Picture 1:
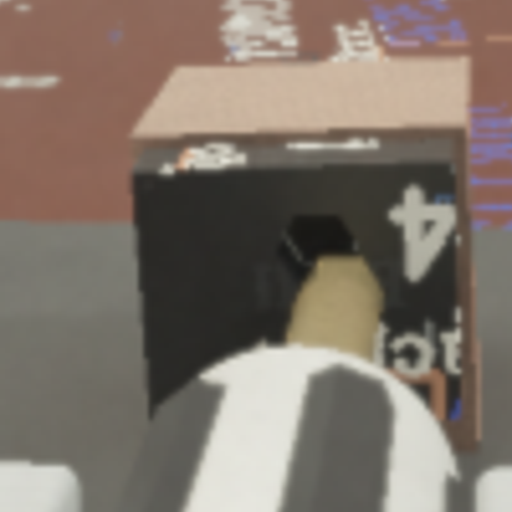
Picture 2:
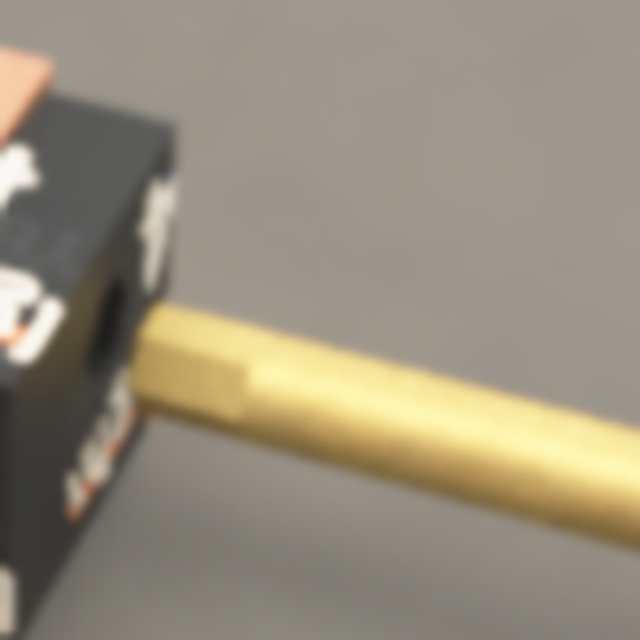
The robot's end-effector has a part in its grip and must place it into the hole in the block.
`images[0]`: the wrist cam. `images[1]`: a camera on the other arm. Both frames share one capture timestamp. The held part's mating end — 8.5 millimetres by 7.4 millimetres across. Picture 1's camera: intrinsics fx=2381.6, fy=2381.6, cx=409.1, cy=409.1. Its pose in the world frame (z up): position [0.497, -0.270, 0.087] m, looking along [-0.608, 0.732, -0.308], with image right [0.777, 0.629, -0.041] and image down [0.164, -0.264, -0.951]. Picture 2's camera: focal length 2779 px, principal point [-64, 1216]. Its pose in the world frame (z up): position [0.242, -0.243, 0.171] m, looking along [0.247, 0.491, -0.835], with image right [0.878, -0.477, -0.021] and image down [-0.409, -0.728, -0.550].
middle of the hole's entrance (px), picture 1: [318, 251]
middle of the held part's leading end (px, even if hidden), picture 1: [341, 291]
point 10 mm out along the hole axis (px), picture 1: [312, 276]
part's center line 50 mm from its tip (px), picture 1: [309, 447]
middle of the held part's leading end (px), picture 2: [141, 356]
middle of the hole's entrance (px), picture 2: [105, 329]
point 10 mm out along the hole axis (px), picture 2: [224, 362]
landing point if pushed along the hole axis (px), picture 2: [115, 349]
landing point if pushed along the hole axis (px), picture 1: [343, 285]
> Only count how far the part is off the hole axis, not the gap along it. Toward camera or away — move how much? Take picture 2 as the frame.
4.3 mm toward the camera.
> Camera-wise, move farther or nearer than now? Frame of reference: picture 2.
Nearer
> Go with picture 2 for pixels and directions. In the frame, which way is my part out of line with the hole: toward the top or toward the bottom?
bottom
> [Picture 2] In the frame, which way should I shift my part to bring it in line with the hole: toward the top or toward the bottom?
top
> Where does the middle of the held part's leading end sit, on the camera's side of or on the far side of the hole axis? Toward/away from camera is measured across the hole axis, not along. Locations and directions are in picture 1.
far side
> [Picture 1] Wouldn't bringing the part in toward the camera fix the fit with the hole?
Yes
